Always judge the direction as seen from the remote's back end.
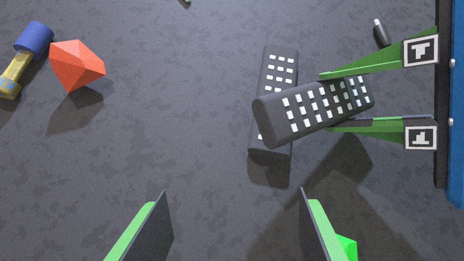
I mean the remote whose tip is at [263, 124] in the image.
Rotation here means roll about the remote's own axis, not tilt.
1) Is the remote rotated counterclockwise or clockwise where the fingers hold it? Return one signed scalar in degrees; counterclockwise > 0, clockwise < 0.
-15
